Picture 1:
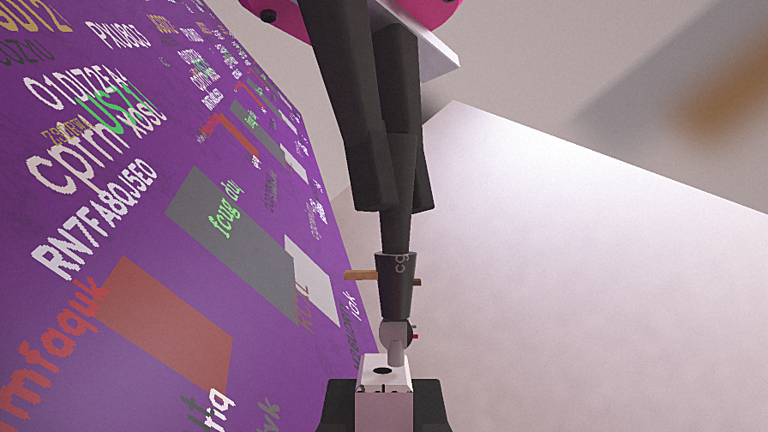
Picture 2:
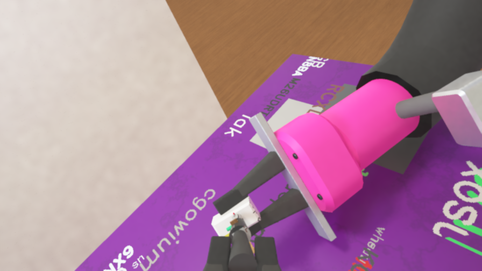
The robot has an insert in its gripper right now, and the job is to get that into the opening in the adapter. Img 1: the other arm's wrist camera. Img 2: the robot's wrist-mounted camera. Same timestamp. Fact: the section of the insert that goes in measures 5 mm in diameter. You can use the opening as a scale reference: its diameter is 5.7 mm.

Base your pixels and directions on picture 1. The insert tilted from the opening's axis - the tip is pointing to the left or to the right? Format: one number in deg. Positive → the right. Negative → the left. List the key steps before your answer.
Tip at (395, 364)
50 mm back along its center line: (395, 193)
If it were straight, that would be at (395, 193)
The difference has a component of 0.7 px to the left
At about 3.43 px/mm, that's 0.7 / 3.43 = 0.2 mm
Its rear end leans asin(0.2 / 50) = 0° that way
=> 0
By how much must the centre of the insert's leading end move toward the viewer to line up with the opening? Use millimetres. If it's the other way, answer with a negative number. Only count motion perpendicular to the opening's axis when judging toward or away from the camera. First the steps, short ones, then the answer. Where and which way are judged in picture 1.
Picture 1: tip at (395, 364), opening at (382, 370)
Picture 2: tip at (238, 216), opening at (239, 221)
Let g be the gap along the axis, d the offset away from picture 1's camera, and s the offset to the right in picture 1
s ≈ 3.9 mm
In picture 1 it looks 1.7 mm out along the axis: 0.95 g + 0.33 d = 1.7
In picture 2 it looks -1.2 mm across the axis (right is positive): -0.86 d - 0.51 s = -1.2
Solving: g = 2.1 mm, d = -0.9 mm
=> -0.9
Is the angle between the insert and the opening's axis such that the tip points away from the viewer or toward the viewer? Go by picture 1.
Away
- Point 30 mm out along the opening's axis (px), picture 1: (382, 268)
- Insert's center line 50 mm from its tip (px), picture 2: (241, 250)
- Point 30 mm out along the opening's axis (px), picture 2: (239, 240)
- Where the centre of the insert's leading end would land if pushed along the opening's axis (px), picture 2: (238, 215)
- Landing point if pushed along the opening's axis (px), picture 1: (395, 371)
